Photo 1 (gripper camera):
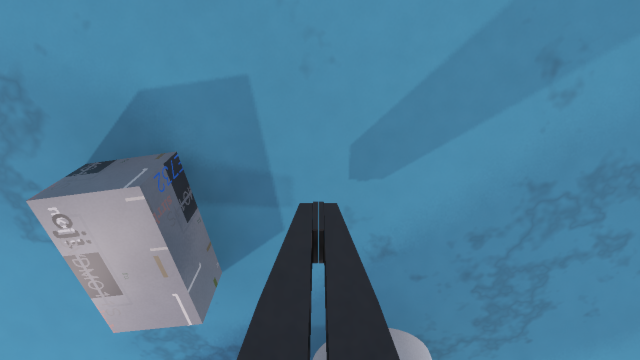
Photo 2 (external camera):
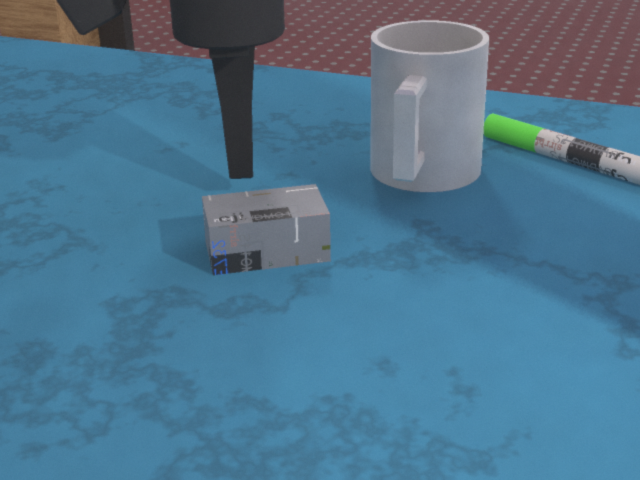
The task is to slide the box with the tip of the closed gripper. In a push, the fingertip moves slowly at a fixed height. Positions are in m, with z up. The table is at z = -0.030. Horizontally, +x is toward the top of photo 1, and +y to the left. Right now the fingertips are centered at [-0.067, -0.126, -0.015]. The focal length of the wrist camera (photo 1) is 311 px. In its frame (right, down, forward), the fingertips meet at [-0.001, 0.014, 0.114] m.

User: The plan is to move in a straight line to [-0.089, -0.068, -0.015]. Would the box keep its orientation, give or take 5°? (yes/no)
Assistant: no

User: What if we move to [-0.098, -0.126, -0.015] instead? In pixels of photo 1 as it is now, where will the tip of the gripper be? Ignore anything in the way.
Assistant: [318, 279]
